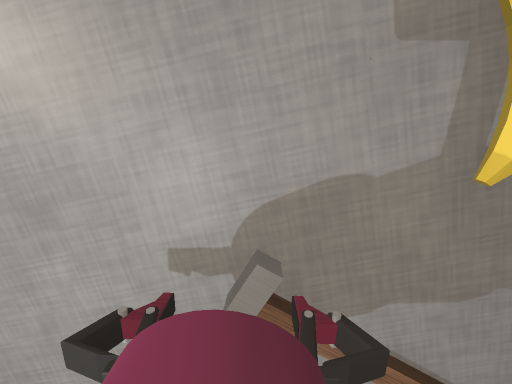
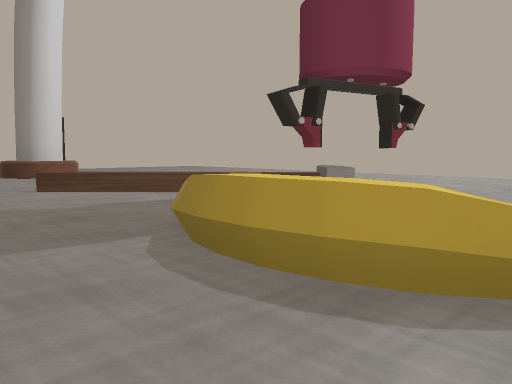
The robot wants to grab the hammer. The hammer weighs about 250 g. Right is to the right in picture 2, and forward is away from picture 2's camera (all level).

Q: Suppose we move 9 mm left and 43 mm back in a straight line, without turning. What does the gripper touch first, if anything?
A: Nothing
